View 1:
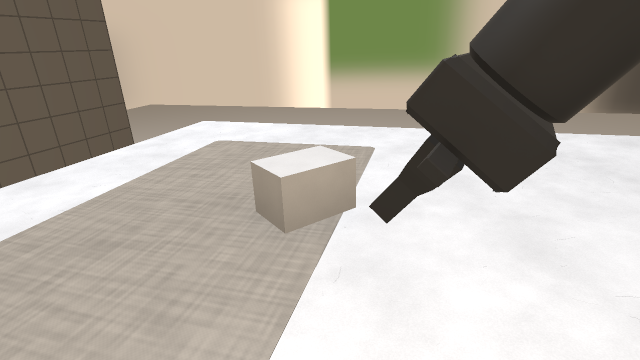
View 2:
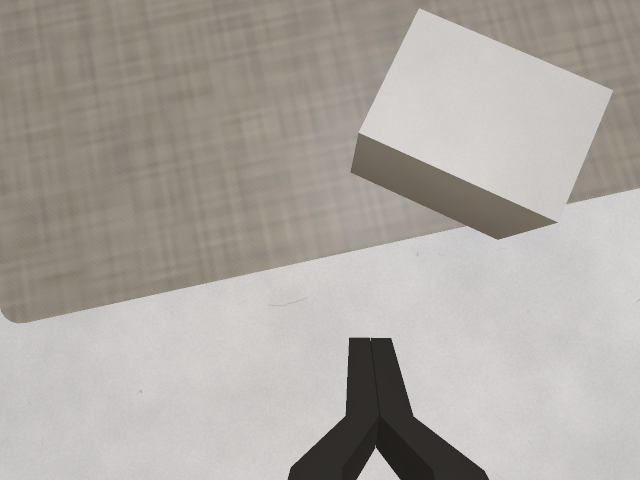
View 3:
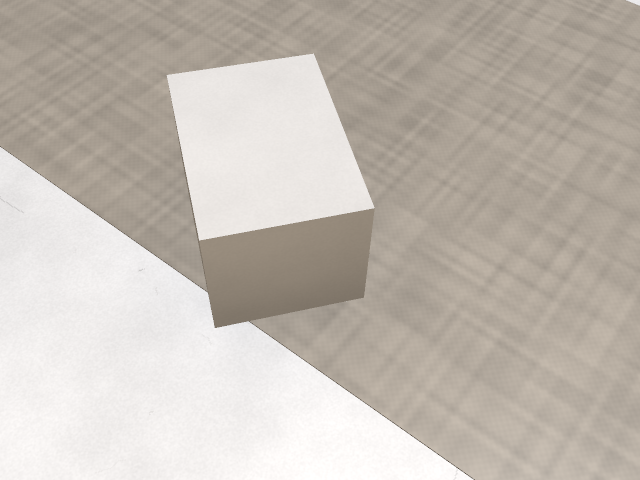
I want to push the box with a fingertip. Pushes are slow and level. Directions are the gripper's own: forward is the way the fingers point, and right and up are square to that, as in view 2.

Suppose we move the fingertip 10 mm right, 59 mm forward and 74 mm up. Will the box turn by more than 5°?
Yes
